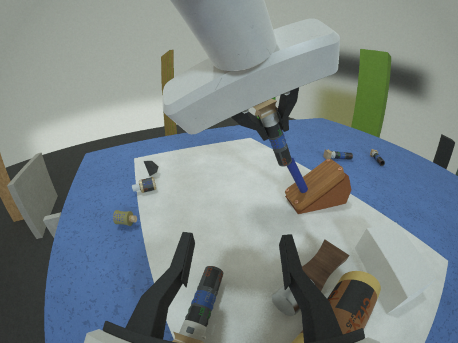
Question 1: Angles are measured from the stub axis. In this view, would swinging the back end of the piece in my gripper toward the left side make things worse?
No
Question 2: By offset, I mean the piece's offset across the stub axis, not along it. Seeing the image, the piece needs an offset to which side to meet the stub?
The right
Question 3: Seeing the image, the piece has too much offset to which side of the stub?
The left
